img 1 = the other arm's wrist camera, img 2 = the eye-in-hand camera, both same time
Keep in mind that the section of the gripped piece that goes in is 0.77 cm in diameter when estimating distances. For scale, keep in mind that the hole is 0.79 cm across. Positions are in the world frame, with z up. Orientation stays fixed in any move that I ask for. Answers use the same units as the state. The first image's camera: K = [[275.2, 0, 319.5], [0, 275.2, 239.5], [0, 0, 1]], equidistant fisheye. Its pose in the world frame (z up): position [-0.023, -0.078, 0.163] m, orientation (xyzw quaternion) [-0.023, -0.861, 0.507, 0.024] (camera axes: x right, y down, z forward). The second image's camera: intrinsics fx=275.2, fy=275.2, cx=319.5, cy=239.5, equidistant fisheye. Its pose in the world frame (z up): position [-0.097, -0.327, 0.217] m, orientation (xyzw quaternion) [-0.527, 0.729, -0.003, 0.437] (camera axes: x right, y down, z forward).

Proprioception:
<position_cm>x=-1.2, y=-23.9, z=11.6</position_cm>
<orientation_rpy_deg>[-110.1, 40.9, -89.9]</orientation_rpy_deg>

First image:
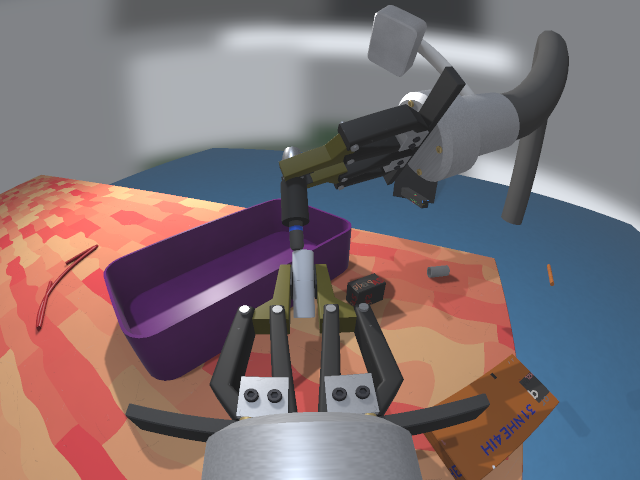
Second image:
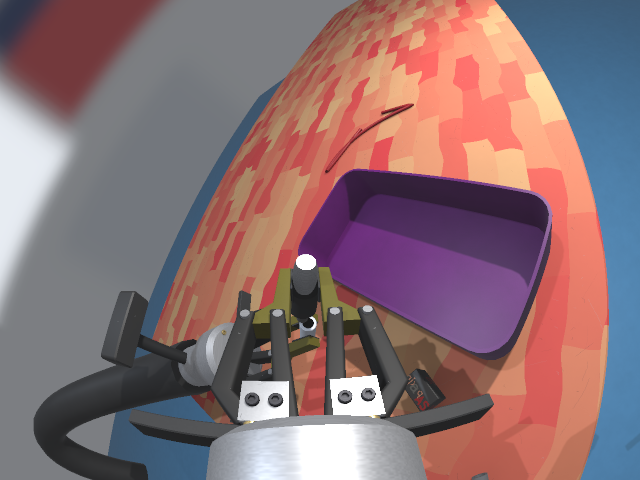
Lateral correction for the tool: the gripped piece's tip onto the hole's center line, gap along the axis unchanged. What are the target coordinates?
x=-1.5, y=-24.2, z=11.3
